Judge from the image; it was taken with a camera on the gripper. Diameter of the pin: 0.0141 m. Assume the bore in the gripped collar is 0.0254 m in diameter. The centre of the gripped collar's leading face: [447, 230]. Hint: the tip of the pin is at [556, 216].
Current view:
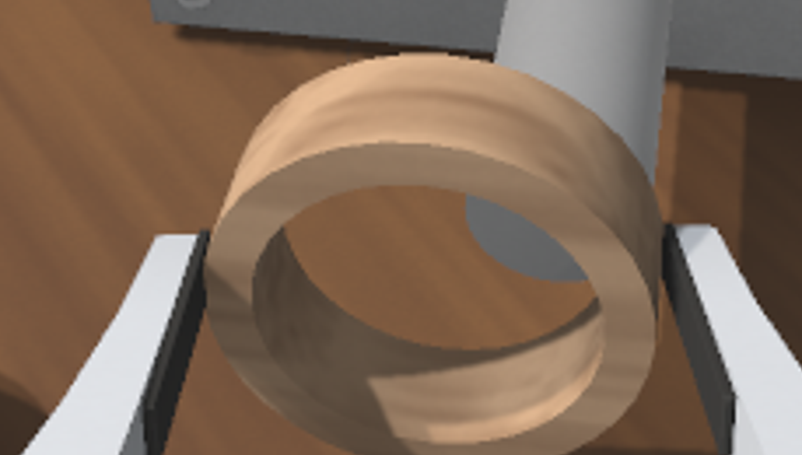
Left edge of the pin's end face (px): [465, 199]
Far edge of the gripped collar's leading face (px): [424, 375]
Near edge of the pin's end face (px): [571, 147]
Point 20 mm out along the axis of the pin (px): [526, 417]
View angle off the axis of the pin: 43°
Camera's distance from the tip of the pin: 12.8 cm
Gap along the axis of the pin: 2 mm
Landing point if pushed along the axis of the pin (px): [451, 209]
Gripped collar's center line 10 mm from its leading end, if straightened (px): [426, 326]

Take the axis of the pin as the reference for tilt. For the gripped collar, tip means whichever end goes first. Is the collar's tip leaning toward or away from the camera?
It's leaning away from the camera.

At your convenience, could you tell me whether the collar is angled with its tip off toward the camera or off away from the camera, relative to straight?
Away
